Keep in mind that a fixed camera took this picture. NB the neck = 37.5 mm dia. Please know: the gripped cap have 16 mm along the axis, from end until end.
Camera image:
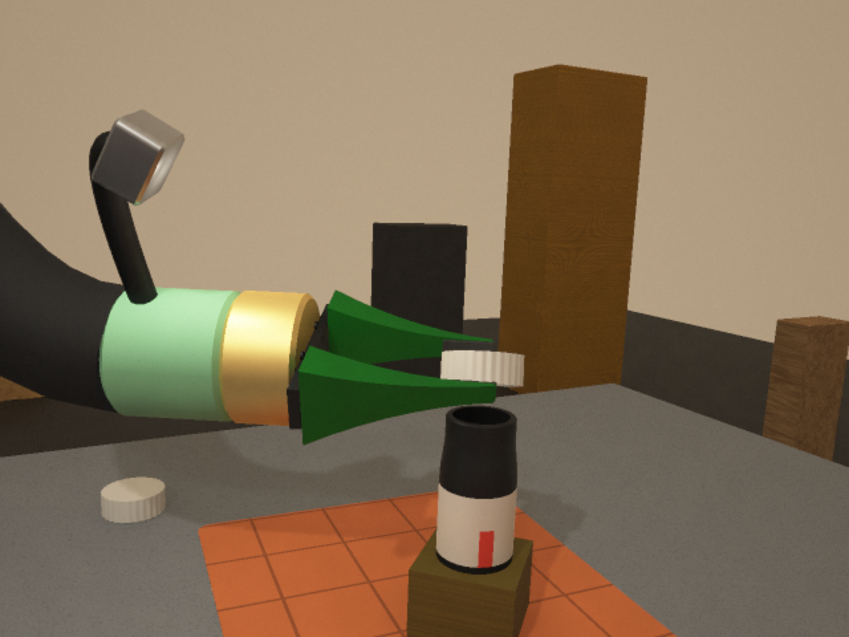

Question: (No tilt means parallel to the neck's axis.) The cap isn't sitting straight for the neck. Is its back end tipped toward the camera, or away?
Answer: Away

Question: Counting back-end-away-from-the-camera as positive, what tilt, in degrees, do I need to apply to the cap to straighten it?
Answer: -17 degrees

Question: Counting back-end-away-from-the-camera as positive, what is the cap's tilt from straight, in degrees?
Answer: 17 degrees
